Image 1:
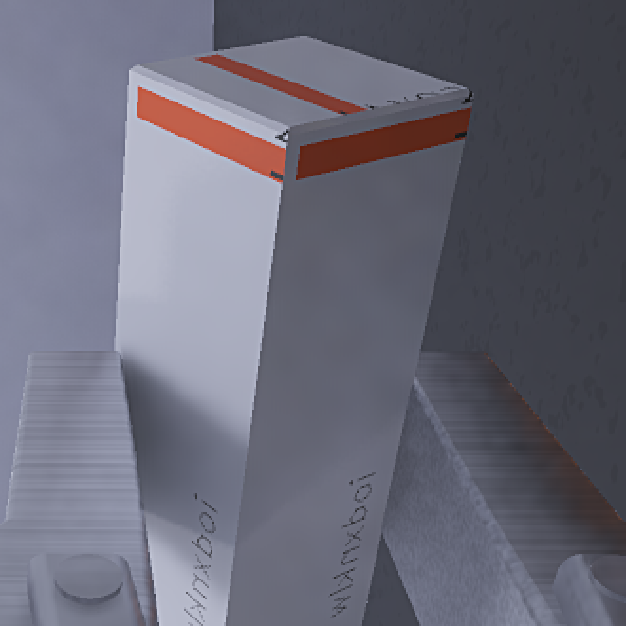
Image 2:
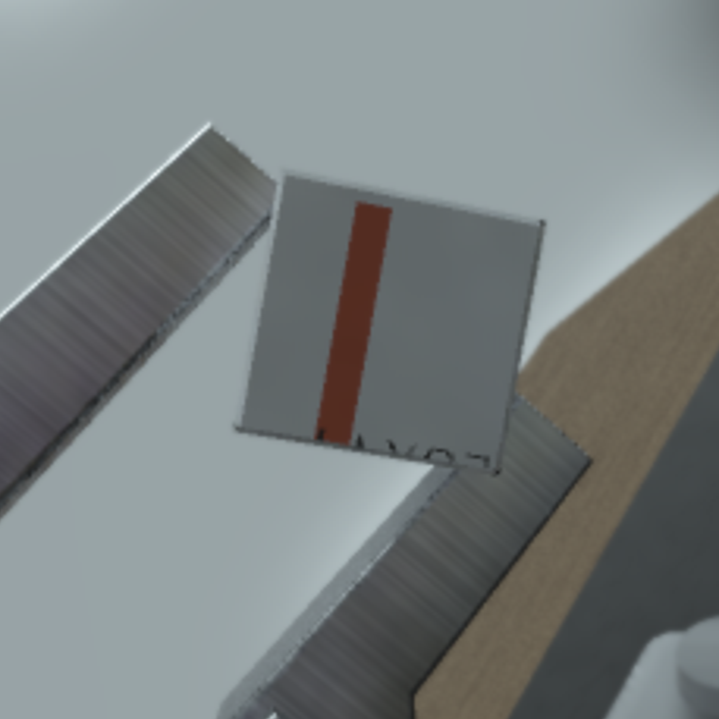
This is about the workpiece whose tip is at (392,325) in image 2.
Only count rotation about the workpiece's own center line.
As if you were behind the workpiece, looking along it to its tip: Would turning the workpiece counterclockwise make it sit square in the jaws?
Yes
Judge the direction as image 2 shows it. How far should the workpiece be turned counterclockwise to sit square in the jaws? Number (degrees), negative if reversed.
-31
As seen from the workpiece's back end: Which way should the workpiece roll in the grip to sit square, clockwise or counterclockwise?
Counterclockwise
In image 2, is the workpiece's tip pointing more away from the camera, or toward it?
Toward
